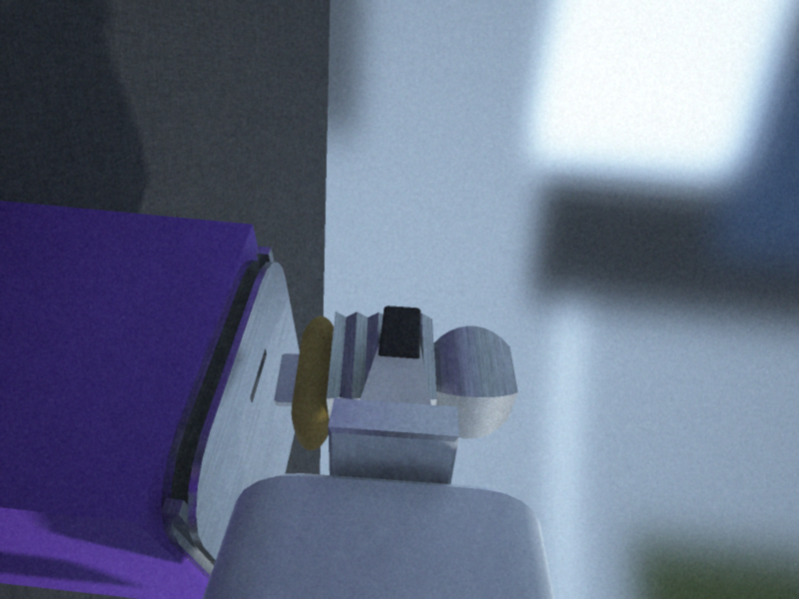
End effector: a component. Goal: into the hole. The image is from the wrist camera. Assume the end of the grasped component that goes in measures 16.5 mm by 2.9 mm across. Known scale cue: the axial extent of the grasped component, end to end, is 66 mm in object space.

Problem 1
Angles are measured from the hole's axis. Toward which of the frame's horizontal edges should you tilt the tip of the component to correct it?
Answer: Toward the top edge

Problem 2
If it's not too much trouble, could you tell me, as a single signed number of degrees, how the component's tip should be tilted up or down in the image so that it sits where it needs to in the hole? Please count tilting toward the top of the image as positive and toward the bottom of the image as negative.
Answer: +5°

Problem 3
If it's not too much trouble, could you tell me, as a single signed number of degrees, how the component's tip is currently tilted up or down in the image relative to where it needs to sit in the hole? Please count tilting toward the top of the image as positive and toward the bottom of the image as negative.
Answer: -5°

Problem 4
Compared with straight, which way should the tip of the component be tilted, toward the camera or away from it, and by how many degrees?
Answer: Away from the camera, 3°

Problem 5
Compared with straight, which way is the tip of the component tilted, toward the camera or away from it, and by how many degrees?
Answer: Toward the camera, 3°

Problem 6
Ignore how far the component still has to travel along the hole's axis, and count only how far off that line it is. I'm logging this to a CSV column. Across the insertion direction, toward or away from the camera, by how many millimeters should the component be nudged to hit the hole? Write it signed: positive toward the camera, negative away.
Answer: -4.0

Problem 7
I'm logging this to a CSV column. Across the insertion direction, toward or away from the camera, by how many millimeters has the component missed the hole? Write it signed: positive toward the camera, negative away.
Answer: 4.0
